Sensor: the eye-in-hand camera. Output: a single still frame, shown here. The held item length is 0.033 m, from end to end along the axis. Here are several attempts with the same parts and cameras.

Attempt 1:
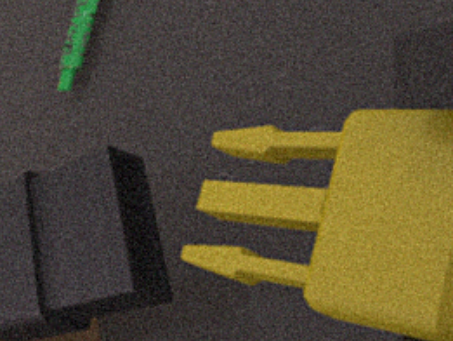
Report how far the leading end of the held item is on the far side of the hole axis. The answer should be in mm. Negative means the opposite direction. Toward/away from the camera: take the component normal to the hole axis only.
-2
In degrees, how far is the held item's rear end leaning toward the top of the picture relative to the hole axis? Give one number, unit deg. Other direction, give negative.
-22
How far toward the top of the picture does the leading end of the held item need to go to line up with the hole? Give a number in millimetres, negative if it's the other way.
0
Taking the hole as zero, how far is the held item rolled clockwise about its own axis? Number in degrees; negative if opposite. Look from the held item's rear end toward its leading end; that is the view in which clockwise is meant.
4
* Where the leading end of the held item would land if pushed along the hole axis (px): [133, 224]
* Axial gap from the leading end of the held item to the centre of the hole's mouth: 14 mm

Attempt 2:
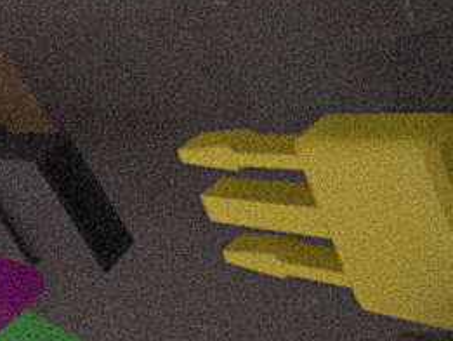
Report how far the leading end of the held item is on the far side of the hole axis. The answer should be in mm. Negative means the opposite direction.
4
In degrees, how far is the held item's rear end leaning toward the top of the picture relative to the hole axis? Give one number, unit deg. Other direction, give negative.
-1
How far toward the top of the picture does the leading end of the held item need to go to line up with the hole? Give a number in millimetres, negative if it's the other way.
-3
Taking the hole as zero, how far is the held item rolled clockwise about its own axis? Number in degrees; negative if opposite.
8
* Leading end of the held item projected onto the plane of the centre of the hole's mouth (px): [102, 187]
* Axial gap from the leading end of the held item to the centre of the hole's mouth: 22 mm

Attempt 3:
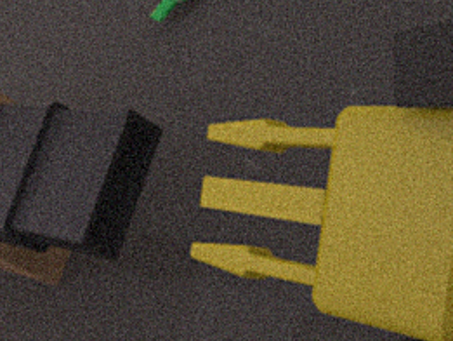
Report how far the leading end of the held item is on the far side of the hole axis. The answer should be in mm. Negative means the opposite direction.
-3
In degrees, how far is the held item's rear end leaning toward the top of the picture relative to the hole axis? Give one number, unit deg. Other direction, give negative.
-2
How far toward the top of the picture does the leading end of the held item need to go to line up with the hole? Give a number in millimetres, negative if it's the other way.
0
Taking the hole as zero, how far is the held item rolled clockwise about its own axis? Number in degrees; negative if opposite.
-17
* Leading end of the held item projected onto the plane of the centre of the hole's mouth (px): [110, 182]
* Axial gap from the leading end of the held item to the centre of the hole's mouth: 20 mm

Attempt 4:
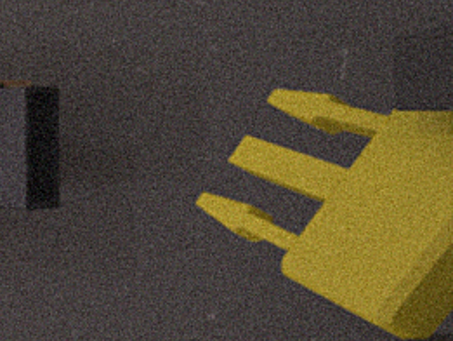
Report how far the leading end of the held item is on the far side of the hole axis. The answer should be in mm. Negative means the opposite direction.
-1
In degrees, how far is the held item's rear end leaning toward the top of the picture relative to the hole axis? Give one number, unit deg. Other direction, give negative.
-16
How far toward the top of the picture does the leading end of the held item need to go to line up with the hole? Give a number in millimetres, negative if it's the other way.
0
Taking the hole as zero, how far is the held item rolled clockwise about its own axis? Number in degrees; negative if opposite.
24
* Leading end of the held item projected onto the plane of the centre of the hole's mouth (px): [40, 147]
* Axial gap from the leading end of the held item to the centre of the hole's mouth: 45 mm

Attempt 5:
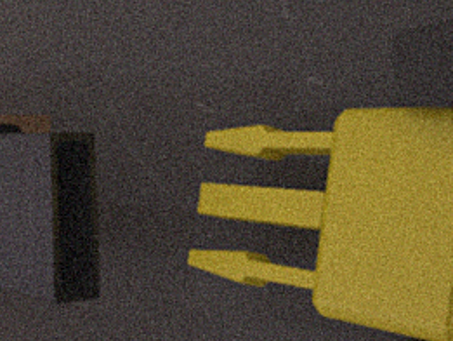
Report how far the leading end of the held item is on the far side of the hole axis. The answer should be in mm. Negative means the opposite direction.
18
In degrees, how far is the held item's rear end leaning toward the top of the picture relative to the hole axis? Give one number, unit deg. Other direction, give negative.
-1
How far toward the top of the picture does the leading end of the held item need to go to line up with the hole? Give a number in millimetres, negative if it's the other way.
-5
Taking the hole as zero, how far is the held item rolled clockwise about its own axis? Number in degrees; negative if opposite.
12
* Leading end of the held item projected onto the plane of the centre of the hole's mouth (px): [158, 196]
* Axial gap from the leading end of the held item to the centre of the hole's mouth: 9 mm

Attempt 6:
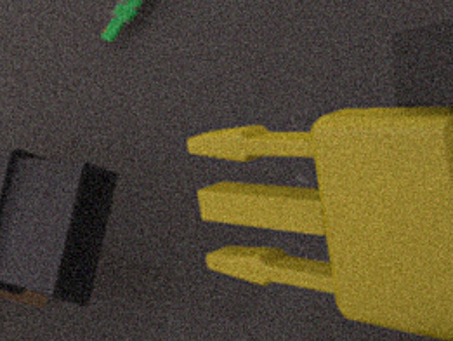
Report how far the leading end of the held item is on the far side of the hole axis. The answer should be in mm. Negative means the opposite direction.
-3
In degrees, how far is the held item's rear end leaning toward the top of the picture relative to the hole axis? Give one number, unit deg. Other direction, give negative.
0
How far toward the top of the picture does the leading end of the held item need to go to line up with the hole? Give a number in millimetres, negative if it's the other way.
-9
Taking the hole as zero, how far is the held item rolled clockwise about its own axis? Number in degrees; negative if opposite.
-30
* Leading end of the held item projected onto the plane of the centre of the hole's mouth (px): [78, 187]
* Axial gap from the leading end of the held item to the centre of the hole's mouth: 27 mm

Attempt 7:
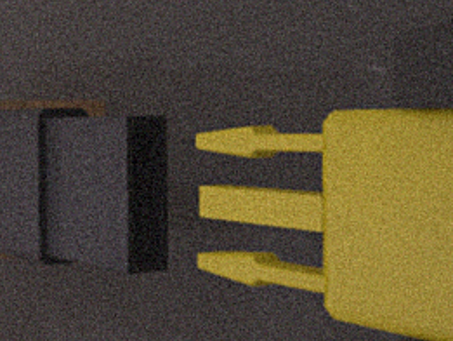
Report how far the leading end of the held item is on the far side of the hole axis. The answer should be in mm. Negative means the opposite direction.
0
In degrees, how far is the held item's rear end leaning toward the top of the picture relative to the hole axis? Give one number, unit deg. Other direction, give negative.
0
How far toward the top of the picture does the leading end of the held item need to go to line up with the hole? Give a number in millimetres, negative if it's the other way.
0
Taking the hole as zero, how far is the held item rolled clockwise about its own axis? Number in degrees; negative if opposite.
0
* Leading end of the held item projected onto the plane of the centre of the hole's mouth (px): [147, 194]
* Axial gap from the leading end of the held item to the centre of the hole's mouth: 11 mm

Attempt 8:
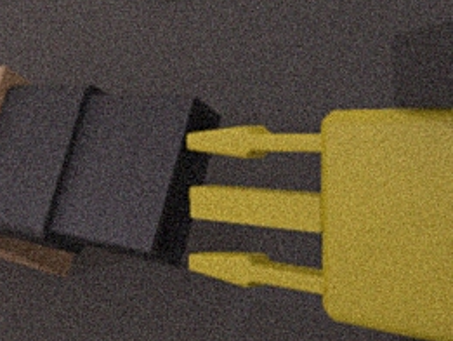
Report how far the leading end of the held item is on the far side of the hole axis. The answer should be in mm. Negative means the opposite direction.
-4
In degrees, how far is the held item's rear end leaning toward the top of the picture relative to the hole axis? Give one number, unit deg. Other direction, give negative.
3
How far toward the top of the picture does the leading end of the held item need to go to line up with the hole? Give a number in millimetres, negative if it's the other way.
3
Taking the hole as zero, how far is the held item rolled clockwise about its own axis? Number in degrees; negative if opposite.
-22
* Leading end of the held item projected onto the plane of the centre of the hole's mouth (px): [170, 196]
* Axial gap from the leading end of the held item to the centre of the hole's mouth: 5 mm
